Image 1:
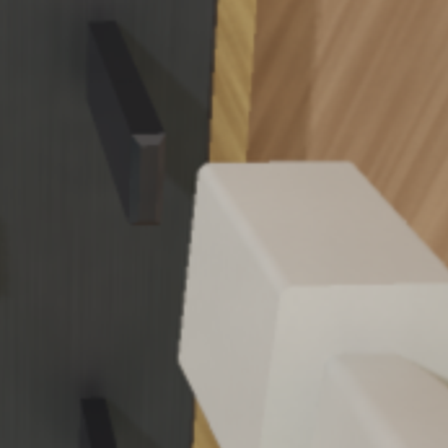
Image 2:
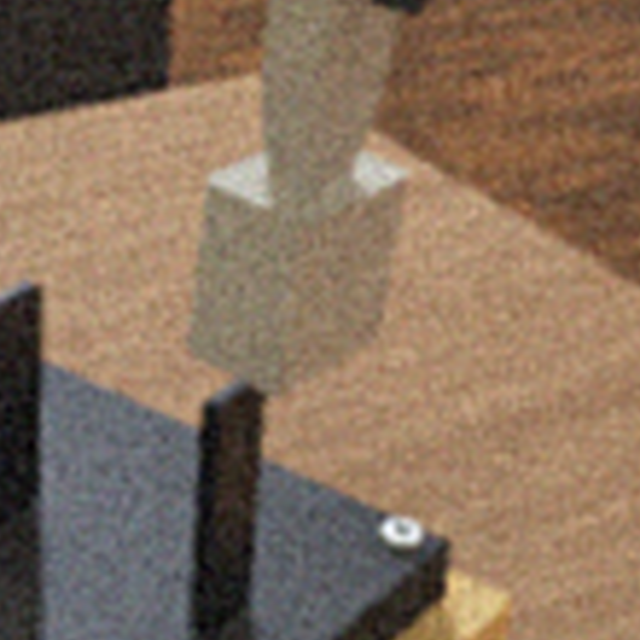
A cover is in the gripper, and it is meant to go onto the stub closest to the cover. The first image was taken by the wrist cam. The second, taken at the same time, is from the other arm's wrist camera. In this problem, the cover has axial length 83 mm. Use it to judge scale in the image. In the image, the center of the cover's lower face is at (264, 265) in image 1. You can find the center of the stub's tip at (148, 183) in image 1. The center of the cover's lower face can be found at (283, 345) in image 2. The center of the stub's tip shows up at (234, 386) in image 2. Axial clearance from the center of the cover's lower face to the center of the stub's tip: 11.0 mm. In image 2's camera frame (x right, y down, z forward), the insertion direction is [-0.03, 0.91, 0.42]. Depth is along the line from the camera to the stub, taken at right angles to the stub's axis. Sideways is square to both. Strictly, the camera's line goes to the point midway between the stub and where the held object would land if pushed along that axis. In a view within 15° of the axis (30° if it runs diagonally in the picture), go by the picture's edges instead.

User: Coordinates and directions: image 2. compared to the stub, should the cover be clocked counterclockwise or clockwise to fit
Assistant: counterclockwise

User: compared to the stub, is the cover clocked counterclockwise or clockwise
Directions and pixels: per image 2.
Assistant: clockwise

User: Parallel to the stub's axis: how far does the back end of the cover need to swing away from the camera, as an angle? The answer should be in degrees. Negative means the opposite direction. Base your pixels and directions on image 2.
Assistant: 2

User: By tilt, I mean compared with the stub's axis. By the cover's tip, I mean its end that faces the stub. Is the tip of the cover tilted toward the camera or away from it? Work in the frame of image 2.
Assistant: away

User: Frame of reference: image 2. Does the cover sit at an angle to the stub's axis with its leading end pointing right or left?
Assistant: left

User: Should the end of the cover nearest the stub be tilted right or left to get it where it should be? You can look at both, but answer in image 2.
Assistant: right

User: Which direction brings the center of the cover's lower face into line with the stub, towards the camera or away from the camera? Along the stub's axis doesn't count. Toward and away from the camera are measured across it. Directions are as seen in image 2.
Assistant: away

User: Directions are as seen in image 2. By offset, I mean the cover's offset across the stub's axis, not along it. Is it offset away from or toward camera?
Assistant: Toward
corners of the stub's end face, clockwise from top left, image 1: (141, 145), (158, 145), (155, 221), (138, 221)
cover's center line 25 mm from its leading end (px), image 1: (365, 418)
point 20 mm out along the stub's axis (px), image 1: (186, 282)
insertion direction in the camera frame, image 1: [-0.01, -0.38, 0.93]
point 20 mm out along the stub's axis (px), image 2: (244, 246)
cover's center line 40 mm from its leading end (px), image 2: (329, 41)
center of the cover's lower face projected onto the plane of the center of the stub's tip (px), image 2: (277, 422)
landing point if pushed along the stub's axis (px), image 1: (238, 213)
